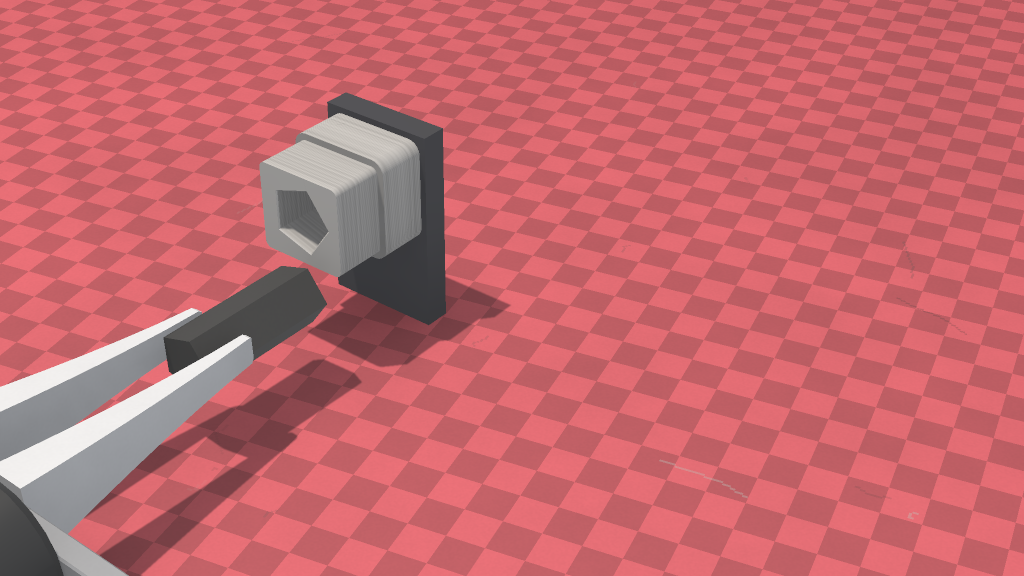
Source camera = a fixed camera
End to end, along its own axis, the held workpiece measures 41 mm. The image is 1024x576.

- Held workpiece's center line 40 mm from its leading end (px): x=190, y=362
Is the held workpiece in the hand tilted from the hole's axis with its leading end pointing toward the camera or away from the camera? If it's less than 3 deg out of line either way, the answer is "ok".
ok
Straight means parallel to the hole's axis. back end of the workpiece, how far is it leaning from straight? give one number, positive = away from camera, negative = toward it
+1.8°
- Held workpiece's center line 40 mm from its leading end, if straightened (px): x=192, y=361
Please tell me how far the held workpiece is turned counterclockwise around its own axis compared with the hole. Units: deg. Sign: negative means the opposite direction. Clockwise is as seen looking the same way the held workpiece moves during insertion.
0.0
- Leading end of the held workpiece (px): x=302, y=291
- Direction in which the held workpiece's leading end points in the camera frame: [0.62, -0.44, 0.65]
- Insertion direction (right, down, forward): [0.60, -0.43, 0.67]
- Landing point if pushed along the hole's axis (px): x=320, y=280
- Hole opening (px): x=300, y=219
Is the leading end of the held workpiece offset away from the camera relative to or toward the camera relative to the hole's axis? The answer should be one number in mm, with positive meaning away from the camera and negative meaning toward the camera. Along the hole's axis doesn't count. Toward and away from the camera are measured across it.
+6.4
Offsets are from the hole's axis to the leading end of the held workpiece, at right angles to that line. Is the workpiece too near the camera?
No
